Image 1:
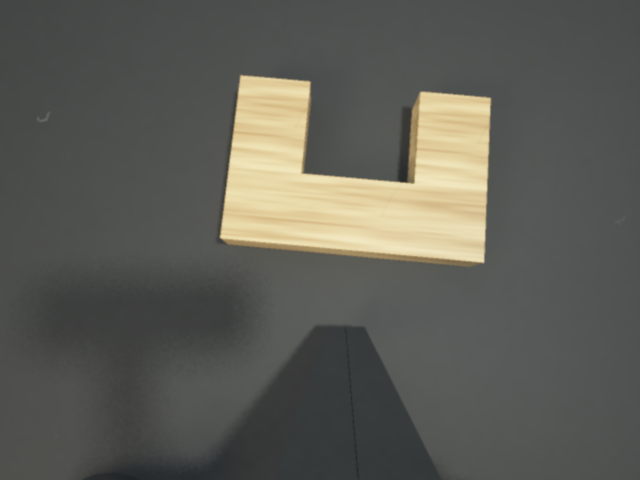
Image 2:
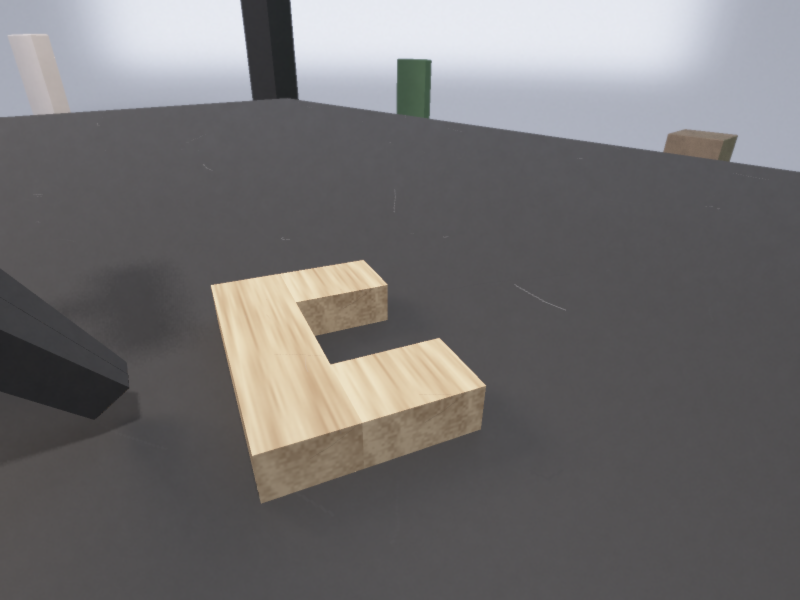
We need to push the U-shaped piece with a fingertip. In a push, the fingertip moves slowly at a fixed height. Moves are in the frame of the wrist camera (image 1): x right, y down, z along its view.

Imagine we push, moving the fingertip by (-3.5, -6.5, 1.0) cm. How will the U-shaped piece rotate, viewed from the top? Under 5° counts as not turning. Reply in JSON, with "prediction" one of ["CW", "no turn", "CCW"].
{"prediction": "CW"}

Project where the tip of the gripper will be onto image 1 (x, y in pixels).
(247, 157)
